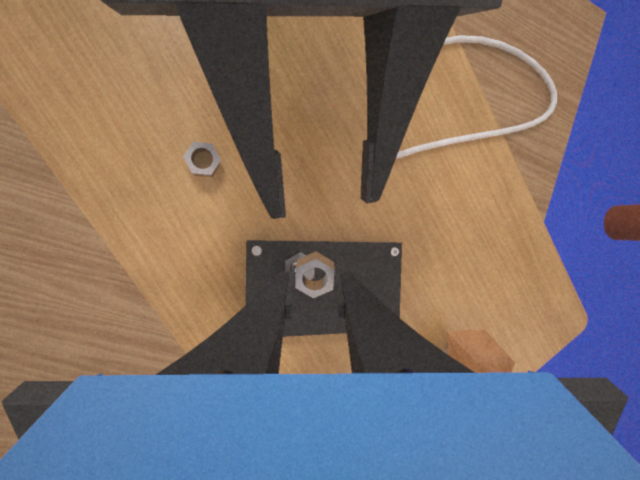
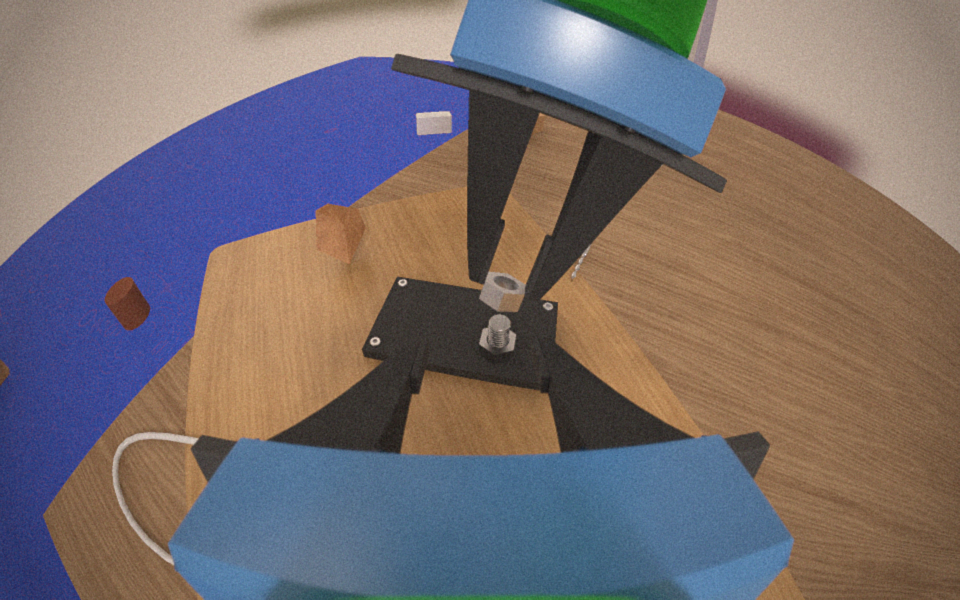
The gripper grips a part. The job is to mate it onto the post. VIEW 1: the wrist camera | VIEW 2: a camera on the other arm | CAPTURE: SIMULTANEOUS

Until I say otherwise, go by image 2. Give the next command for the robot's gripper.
Tilt the part's rear end 13 deg to the left and 18 deg toward the viewer, pivoting on its leading end. Move the part 1.3 mm to the right and 3.4 mm away from the viewer. Then push it straight on.
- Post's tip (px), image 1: (304, 272)
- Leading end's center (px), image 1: (314, 270)
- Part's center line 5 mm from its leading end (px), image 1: (314, 275)
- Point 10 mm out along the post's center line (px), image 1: (308, 275)
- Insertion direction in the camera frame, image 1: [-0.23, -0.04, 0.97]
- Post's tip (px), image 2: (499, 322)
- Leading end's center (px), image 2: (499, 300)
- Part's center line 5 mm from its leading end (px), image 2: (503, 290)
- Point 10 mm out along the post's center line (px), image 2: (501, 306)
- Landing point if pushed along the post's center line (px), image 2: (496, 327)
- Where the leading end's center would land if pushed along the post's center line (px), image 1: (306, 265)
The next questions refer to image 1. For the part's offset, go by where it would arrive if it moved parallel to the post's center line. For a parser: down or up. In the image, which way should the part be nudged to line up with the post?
down
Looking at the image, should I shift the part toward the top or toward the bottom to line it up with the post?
Shift it toward the bottom of the image.
